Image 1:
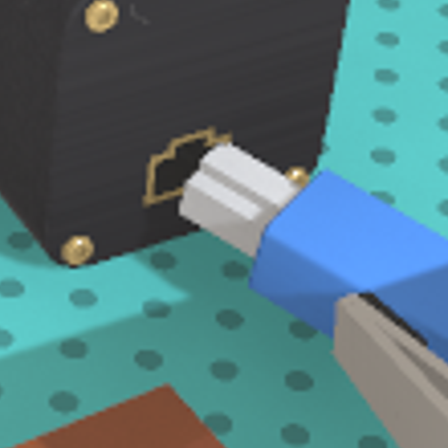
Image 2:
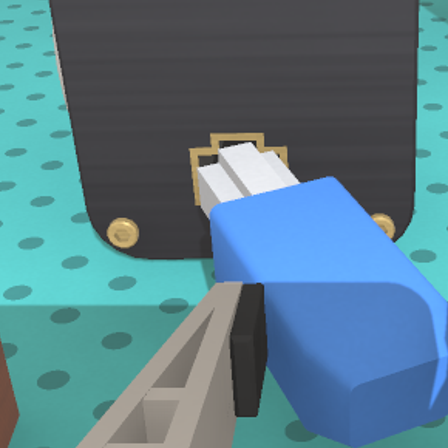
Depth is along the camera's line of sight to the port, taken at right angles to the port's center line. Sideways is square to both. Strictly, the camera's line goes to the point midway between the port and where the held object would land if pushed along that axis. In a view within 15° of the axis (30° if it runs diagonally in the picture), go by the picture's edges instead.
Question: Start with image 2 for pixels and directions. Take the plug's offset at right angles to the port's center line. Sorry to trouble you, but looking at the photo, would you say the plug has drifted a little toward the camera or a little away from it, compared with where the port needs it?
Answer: toward
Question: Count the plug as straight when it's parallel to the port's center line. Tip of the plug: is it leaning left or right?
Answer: Left.
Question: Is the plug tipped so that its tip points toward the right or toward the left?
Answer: Its tip points toward the left.
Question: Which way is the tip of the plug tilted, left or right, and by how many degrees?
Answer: Left, 26 degrees
